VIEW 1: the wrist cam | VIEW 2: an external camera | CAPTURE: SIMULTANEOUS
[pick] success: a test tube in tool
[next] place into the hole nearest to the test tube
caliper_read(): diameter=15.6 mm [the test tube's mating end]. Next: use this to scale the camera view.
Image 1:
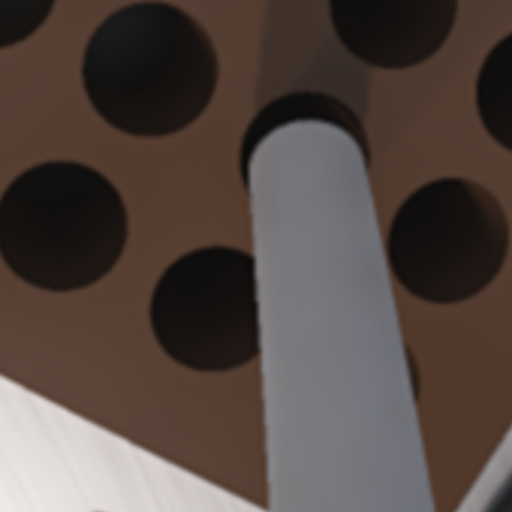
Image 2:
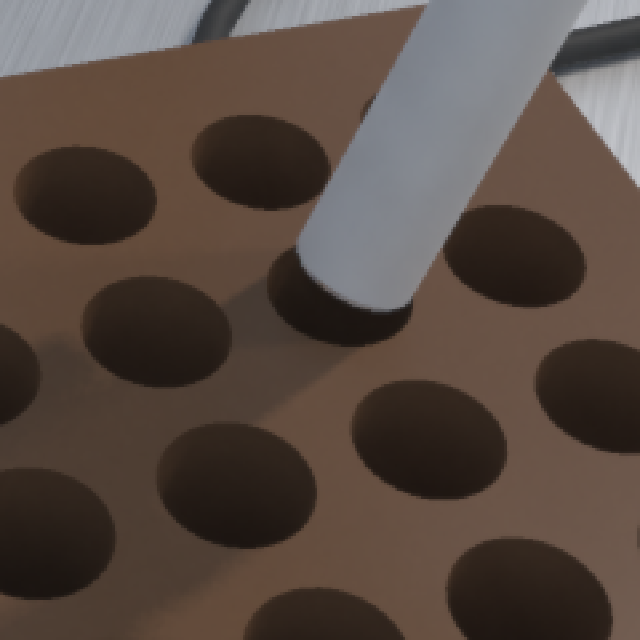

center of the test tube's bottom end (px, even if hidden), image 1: (306, 168)
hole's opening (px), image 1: (305, 157)
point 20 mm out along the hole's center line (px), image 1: (337, 185)
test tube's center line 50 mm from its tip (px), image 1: (339, 408)
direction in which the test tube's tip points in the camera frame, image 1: [0.10, -0.51, 0.85]
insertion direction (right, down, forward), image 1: [0.00, -0.19, 0.98]
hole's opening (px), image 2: (340, 292)
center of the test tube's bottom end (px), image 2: (350, 274)
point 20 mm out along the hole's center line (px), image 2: (369, 173)
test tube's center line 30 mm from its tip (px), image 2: (465, 75)
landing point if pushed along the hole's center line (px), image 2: (347, 289)
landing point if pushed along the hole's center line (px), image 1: (302, 165)

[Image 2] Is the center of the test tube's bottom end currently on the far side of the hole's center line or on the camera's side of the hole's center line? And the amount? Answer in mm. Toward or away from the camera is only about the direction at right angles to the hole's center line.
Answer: far side, 0.8 mm

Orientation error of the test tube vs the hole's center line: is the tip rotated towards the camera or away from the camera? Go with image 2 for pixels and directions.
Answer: towards

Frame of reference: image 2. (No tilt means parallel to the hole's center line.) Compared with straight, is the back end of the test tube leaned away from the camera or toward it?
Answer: Away from the camera

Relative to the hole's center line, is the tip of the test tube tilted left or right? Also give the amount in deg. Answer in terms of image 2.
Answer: left, 14 degrees

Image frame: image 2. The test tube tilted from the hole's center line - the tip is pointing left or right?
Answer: left

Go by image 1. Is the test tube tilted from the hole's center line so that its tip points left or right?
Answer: right

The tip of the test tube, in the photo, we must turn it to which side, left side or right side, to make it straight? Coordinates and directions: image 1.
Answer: left

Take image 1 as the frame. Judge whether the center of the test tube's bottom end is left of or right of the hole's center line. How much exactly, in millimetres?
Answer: left, 0.3 mm
